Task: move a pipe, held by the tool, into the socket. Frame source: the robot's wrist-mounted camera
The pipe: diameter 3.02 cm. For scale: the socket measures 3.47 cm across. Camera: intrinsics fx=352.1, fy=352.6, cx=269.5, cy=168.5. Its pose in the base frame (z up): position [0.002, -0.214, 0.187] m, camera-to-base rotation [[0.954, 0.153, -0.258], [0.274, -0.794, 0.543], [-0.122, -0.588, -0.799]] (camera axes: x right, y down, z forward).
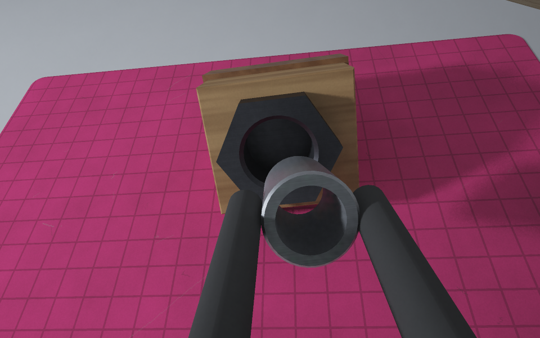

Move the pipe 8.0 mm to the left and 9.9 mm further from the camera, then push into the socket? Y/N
No. That move goes the wrong way. Swing the pipe's tail end 2° to the left and 14° further from the camera, pivoting on its leading end. Shift the pipe 8.0 mm to the left and 9.9 mm nearer to the camera. Then push it straight in.
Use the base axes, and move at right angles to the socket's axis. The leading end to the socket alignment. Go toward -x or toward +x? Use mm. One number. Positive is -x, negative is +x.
+8.8
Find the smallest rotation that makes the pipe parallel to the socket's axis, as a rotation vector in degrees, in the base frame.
[13, 3, -3]
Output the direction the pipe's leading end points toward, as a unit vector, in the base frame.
[-0.27, 0.64, -0.72]
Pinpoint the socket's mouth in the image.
(278, 154)
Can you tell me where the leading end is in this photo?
(298, 190)
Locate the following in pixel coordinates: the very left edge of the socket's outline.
(243, 157)
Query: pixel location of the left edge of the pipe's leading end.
(264, 192)
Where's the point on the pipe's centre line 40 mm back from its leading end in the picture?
(307, 213)
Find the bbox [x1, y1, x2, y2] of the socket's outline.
[243, 119, 314, 187]
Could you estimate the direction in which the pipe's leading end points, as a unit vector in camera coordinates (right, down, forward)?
[0.00, -0.13, 0.99]
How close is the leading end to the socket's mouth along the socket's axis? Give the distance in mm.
20.6 mm
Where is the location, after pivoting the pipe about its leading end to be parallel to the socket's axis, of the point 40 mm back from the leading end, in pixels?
(304, 240)
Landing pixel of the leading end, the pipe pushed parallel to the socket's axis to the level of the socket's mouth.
(296, 172)
